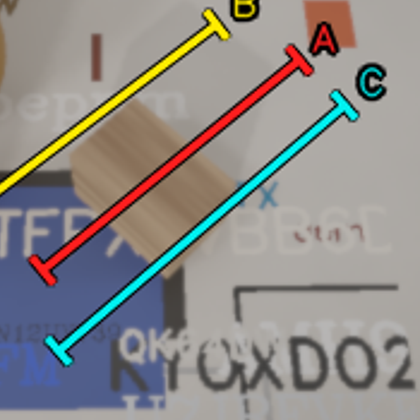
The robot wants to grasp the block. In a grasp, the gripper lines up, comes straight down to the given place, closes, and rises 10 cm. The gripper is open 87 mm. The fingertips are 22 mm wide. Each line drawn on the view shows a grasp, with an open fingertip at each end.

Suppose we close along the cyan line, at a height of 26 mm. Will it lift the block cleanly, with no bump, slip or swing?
No
